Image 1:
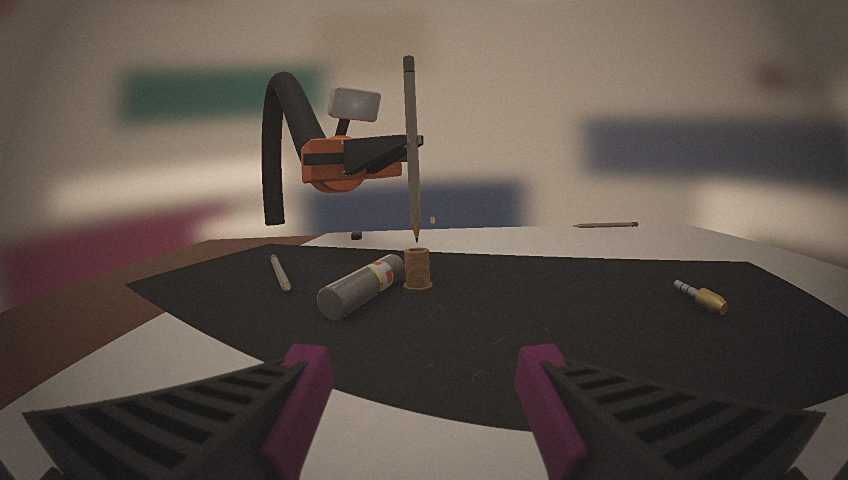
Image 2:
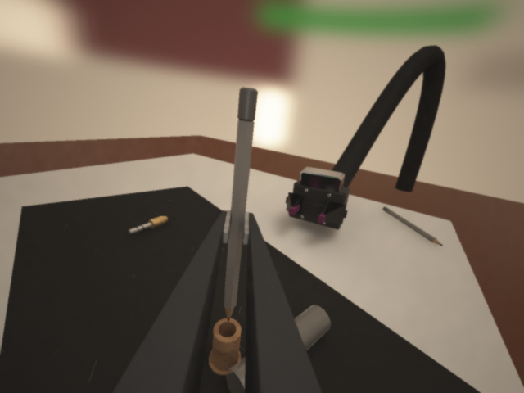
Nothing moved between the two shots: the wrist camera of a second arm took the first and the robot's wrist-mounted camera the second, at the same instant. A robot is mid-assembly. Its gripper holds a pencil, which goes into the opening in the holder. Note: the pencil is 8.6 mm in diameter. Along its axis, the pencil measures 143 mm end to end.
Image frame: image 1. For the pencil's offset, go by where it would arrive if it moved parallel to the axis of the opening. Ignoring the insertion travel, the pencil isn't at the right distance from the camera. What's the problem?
It's too close to the camera.
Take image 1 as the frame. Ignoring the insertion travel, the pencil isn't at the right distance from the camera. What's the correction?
Move it farther from the camera.
